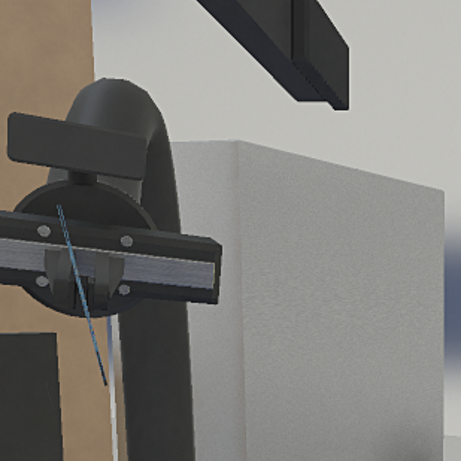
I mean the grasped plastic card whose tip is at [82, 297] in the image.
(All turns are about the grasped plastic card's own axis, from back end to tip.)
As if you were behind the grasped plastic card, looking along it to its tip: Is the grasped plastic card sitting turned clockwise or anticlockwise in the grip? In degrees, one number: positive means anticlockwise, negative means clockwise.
-15.3
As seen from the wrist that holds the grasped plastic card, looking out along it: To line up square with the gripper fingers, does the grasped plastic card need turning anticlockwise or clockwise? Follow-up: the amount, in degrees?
15.3° anticlockwise
